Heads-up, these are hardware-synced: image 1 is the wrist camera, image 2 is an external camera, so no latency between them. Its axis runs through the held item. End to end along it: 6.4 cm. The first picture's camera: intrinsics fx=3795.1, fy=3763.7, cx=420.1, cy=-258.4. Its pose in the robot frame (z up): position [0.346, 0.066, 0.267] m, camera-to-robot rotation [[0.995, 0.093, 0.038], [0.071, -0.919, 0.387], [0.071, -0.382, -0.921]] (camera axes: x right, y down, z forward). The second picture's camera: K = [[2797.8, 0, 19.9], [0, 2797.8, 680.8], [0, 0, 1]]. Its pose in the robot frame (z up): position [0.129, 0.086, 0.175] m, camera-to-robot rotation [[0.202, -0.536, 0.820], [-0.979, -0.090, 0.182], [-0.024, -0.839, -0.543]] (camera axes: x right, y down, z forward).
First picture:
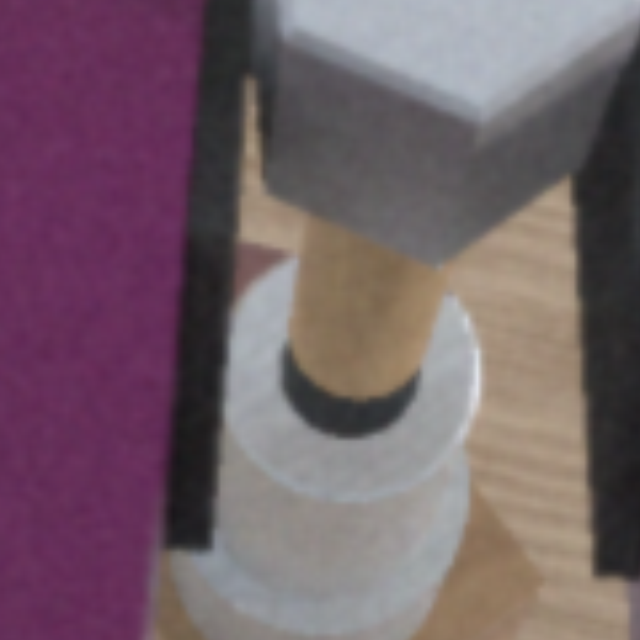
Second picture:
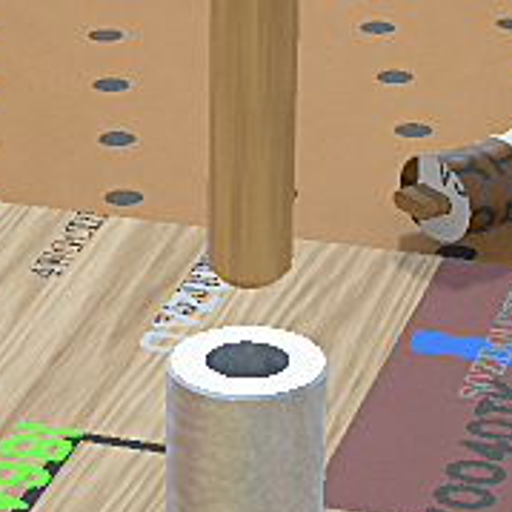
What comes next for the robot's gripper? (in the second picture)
It's lined up and straight, so guide it straight in.
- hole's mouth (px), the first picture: x=349, y=369
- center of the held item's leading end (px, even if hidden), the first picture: x=358, y=334
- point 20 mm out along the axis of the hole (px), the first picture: x=371, y=277
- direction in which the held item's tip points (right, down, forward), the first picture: [-0.07, 0.39, 0.92]
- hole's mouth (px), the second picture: x=247, y=359
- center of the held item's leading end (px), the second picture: x=249, y=276
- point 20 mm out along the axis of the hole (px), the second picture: x=252, y=149
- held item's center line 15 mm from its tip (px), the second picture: x=252, y=114
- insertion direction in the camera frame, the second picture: [0.02, 0.84, 0.54]
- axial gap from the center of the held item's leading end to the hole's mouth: 8 mm
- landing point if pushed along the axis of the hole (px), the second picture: x=247, y=359
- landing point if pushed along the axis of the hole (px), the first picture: x=349, y=369
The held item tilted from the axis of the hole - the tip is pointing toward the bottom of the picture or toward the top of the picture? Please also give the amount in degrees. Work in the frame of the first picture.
0°
